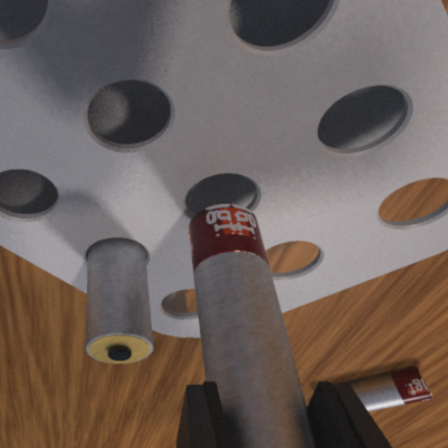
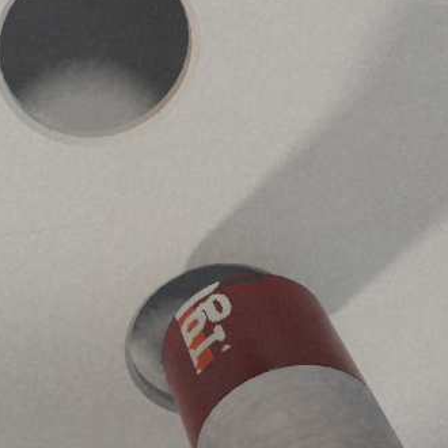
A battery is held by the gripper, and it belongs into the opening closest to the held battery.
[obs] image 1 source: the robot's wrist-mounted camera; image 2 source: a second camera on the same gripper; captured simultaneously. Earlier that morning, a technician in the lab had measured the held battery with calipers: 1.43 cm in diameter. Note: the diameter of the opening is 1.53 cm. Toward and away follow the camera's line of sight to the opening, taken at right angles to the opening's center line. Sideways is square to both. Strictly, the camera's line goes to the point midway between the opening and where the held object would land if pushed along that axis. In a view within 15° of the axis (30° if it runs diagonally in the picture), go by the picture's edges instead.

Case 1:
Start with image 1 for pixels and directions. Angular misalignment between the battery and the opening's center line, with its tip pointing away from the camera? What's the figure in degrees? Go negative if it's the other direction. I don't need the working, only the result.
2
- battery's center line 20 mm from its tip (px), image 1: [238, 310]
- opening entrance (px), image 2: [216, 342]
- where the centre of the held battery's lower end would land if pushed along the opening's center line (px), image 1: [218, 211]
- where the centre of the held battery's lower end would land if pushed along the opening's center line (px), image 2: [232, 314]
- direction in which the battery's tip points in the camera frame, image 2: [-0.10, -0.45, 0.89]
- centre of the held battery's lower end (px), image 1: [222, 225]
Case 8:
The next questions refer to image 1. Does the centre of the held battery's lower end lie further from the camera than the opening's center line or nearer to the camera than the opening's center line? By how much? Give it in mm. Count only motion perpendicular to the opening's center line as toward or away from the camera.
further, 3.0 mm
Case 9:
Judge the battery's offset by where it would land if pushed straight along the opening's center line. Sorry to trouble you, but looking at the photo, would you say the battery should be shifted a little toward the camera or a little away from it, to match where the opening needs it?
toward
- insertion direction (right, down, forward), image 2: [-0.06, -0.42, 0.91]
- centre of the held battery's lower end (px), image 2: [243, 341]
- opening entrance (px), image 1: [221, 201]
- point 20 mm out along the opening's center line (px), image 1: [242, 281]
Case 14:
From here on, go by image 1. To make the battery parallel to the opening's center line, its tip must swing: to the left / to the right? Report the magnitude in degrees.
left, 3°
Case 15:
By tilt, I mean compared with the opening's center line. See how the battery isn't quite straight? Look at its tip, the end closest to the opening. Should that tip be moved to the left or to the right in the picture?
Left
